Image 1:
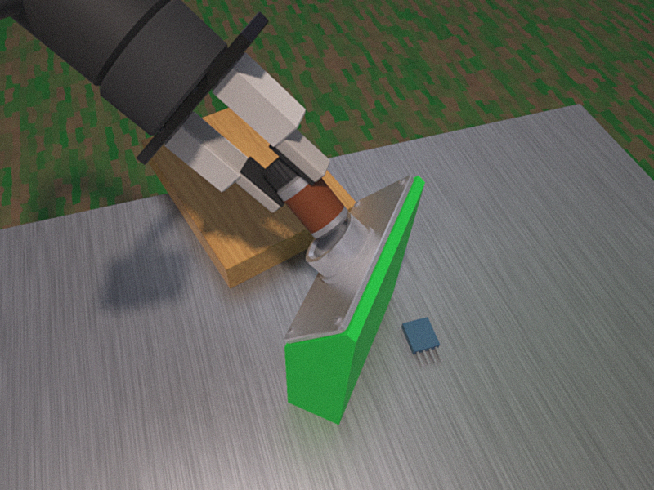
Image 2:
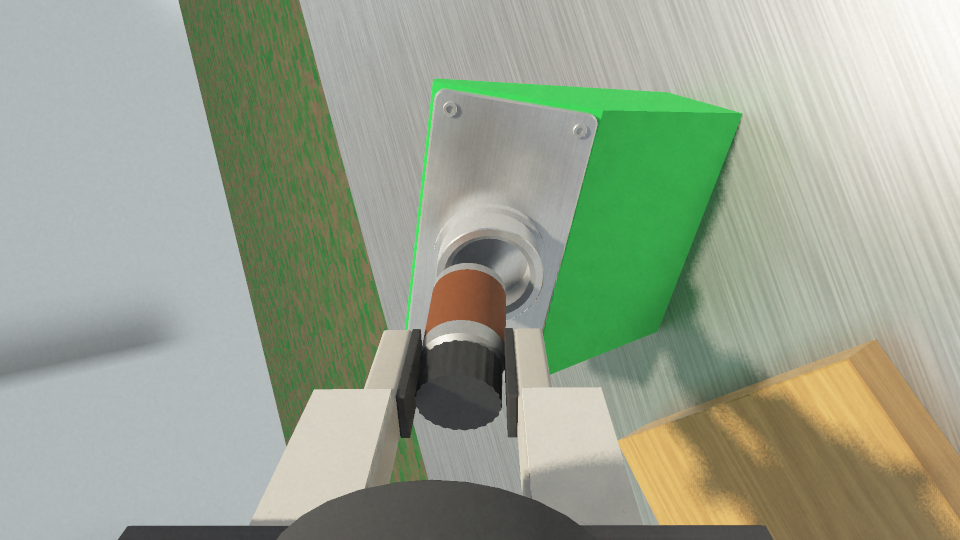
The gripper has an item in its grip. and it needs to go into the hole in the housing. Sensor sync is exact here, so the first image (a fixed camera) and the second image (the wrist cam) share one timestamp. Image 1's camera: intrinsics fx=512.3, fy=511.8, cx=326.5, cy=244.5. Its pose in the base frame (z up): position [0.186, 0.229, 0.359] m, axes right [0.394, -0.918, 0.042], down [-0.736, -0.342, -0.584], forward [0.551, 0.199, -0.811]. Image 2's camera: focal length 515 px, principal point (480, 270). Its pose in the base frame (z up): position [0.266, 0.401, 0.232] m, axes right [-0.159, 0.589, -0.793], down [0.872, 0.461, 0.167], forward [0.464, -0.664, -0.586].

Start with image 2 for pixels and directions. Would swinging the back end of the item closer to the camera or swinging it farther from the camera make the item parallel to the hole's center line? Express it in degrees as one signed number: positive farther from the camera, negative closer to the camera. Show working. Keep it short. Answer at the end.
If it were straight, the item would be seen about 30° from end-on
It's seen about 40° from end-on
Its back end leans 40 - 30 = 10° farther from the camera, so its leading end points closer to the camera
So: -10
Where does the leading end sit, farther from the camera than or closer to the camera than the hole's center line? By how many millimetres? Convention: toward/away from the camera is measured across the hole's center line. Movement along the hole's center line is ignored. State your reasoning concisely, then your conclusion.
Image 2: leading end at (470, 288), hole at (489, 277)
Image 1: leading end at (333, 226), hole at (328, 237)
Let g be the gap along the axis, d the offset away from image 2's camera, and s the offset to the right in image 2
s ≈ -6.5 mm
In image 2 it looks 3.4 mm out along the axis: 0.48 g + 0.88 d + 0.03 s = 3.4
In image 1 it looks 2.0 mm out along the axis: 0.94 g + 0.23 d + 0.24 s = 2.0
Solving: g = 3.2 mm, d = 2.3 mm
So: 2.3 mm farther
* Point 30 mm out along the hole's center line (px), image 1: (289, 202)
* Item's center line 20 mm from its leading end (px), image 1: (310, 198)
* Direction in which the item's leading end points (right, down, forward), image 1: [0.62, 0.74, 0.24]
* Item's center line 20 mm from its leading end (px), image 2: (465, 329)
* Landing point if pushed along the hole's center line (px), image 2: (470, 283)
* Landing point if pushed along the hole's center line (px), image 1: (336, 229)
